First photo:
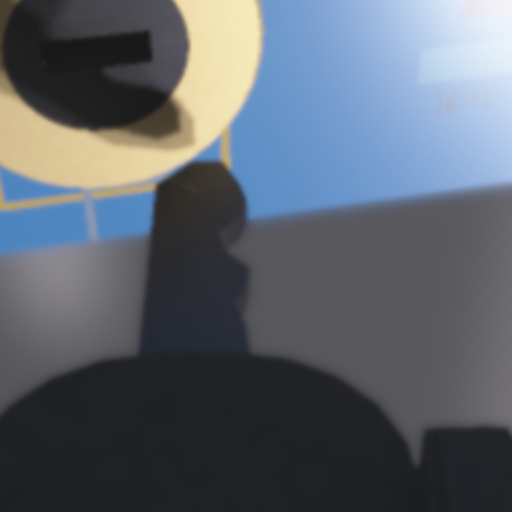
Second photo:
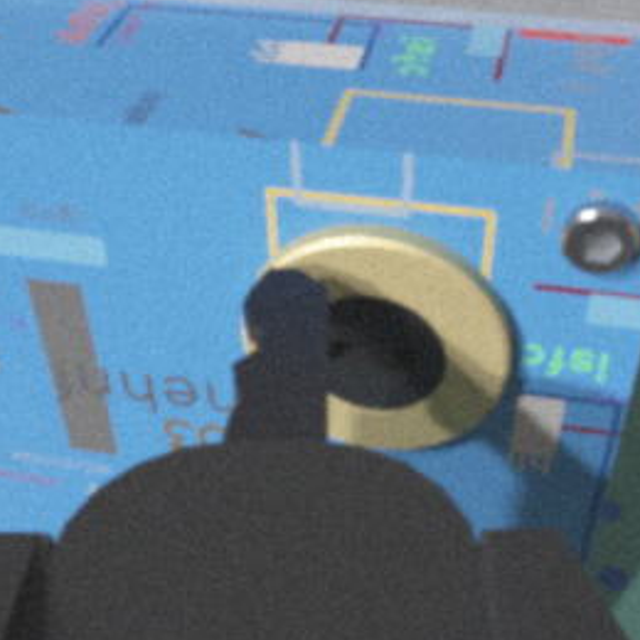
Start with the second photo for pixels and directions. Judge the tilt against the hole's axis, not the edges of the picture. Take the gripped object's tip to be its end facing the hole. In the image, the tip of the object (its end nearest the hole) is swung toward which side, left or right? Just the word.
left
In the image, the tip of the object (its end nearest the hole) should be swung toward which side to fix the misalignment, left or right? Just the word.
right
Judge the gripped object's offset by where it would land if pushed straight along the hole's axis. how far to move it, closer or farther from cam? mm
farther, 7 mm
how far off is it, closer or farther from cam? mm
closer, 7 mm
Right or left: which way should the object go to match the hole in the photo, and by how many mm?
Right, 10 mm
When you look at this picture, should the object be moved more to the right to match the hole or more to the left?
right
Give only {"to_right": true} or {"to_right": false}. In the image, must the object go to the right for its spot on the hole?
{"to_right": true}
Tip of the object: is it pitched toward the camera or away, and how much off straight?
Away, 4°
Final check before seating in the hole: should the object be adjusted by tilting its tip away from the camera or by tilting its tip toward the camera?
It should be adjusted by tilting its tip 4° toward the camera.
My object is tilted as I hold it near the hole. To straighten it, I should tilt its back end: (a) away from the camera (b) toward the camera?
a
